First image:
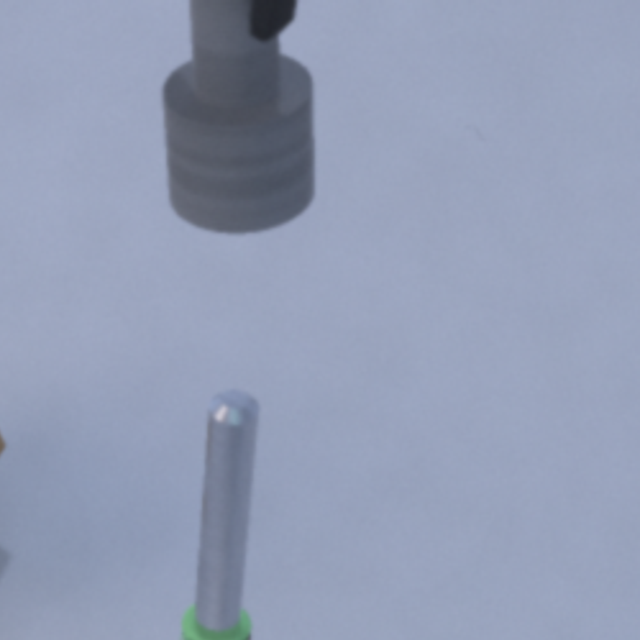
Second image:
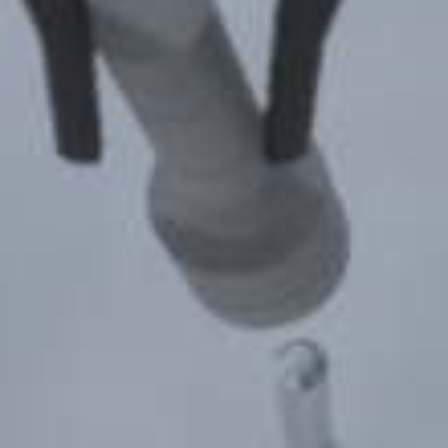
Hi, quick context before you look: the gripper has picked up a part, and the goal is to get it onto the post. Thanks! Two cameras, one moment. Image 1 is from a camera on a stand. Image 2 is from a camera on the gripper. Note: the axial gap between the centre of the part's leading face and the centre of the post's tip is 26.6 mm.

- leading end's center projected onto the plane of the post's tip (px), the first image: (227, 388)
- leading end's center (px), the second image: (266, 249)
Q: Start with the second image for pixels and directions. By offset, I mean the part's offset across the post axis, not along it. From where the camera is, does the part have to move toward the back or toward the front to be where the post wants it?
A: front
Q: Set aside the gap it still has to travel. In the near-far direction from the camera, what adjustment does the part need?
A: Move it nearer the camera.
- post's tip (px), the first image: (234, 399)
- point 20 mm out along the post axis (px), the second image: (290, 284)
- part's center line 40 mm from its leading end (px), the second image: (150, 14)
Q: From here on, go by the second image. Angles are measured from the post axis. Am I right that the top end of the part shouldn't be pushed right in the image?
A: No
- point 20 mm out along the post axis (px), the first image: (246, 256)
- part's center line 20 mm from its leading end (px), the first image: (234, 19)
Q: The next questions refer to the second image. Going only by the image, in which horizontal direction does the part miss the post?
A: Leftward
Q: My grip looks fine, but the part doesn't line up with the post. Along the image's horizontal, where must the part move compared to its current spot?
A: To the right of it.
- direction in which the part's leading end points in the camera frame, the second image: [0.22, 0.45, 0.86]
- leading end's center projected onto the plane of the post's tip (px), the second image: (281, 355)
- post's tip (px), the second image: (299, 360)
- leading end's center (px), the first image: (241, 195)
